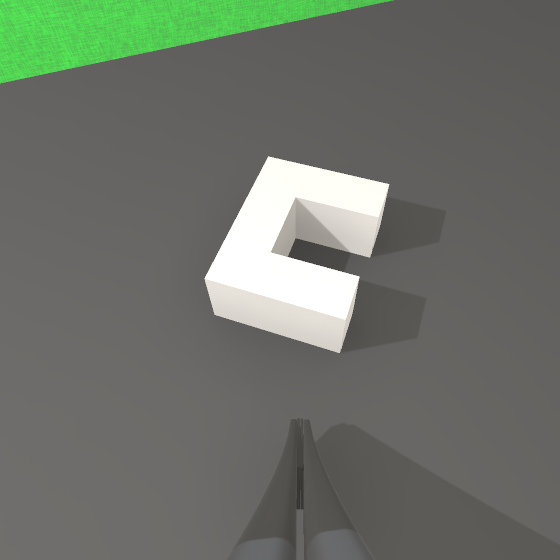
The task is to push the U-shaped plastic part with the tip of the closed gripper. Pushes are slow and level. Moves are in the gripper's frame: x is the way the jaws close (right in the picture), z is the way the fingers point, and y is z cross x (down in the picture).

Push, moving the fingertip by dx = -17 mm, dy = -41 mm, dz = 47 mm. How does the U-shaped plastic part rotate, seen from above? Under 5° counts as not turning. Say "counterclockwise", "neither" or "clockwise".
clockwise
